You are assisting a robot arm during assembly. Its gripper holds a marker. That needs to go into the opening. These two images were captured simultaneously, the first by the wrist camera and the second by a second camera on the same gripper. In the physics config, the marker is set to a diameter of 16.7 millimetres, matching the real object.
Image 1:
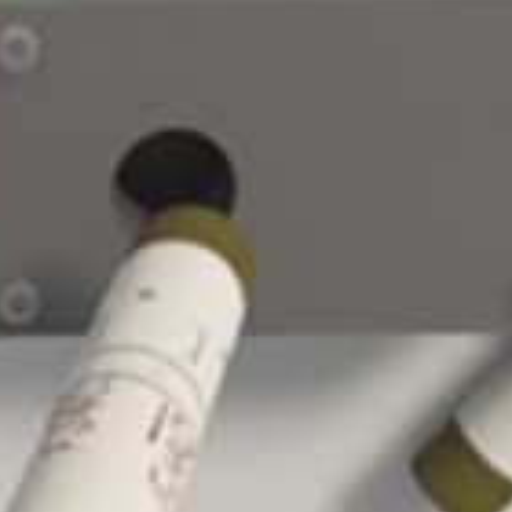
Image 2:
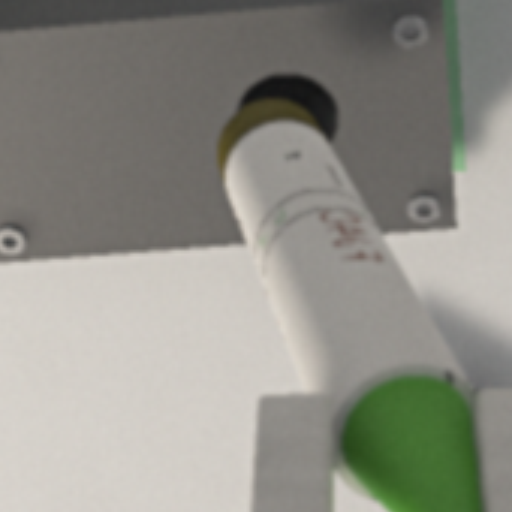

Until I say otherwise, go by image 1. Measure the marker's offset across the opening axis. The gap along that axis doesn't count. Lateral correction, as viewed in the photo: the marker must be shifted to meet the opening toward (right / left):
Left

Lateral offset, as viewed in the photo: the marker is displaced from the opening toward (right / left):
Right

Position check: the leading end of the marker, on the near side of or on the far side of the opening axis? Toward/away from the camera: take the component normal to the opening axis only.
Far side

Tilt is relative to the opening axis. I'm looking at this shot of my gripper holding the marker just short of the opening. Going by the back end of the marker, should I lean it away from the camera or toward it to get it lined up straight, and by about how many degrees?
Toward the camera, 7°

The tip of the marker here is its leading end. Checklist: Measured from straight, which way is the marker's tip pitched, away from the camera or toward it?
The tip is pitched 7° toward the camera.

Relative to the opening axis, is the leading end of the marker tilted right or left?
Right
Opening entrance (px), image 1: [173, 192]
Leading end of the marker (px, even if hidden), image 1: [193, 263]
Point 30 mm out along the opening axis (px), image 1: [183, 256]
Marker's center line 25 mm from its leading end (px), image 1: [154, 356]
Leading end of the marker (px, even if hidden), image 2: [268, 148]
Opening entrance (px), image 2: [287, 118]
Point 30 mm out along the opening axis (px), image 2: [282, 219]
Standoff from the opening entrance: 17.1 mm
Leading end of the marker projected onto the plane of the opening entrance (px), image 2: [272, 94]
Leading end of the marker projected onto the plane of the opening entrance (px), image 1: [187, 226]

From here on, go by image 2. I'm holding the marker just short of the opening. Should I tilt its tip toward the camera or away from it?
Toward the camera.

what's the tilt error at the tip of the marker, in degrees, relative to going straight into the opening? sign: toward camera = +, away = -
-12°
